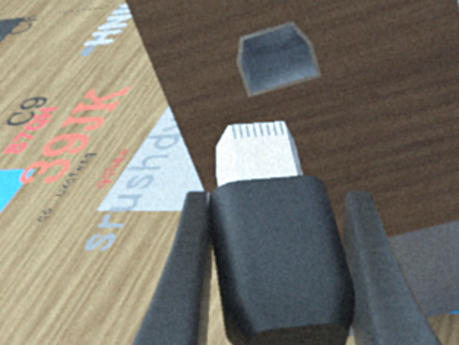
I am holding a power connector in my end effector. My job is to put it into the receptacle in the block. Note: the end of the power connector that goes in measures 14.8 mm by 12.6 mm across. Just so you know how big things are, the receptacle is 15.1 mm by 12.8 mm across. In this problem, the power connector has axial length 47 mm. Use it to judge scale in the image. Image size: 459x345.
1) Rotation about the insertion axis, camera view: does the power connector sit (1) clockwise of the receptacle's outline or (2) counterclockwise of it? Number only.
1
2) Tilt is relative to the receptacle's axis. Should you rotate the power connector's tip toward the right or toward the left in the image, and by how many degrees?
Toward the right, 4.8°
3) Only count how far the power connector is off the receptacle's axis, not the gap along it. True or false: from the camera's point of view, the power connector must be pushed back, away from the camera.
False
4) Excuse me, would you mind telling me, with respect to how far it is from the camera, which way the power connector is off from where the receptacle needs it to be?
Too far from the camera
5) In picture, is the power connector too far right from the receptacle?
No
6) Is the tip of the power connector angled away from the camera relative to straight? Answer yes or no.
no
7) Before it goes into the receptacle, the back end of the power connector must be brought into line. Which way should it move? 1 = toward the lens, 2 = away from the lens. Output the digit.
1
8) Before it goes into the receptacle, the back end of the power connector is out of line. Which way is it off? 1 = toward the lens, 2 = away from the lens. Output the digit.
2
